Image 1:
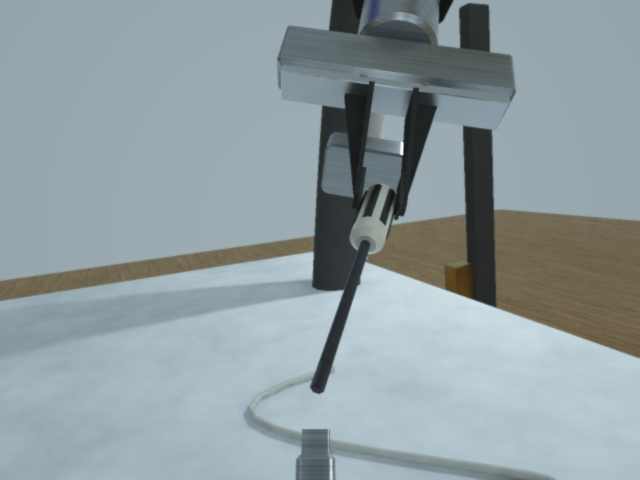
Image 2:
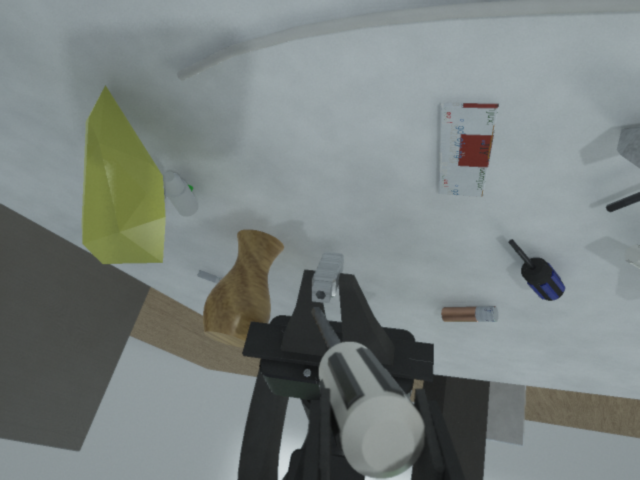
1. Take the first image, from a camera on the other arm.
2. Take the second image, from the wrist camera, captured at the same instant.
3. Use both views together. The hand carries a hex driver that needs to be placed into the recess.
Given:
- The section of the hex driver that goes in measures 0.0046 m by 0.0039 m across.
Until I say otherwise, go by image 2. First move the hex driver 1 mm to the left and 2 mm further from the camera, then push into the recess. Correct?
Not yet. That move goes the wrong way. Swing the hex driver's tail end 10 deg to the left and 24 deg further from the camera, pivoting on its tip. Roll it 4 deg clockwise, as seen from its tail end. Shift the hex driver 1 mm to the left and 2 mm nearer to the camera. Then slide it straight in.
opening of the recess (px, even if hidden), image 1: (315,430)
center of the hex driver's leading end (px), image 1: (316,390)
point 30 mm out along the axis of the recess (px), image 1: (316,332)
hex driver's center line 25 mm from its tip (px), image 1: (337,328)
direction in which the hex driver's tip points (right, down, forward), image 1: [-0.28, 0.58, -0.77]
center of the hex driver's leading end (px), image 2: (316,311)
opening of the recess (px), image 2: (320,295)
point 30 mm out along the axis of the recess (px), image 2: (306,332)
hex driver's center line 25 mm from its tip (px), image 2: (323,325)
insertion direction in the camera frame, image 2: [0.18, -0.38, 0.91]
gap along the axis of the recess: 11 mm
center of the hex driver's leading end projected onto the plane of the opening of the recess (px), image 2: (320,298)
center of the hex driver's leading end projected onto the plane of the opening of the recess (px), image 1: (316,429)
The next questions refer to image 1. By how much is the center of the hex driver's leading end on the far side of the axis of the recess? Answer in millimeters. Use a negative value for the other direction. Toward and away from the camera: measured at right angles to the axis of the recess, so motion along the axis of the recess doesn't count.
-2
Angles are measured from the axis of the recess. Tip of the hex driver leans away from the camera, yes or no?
No
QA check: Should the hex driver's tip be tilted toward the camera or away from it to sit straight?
The tip should be tilted 21° away from the camera.
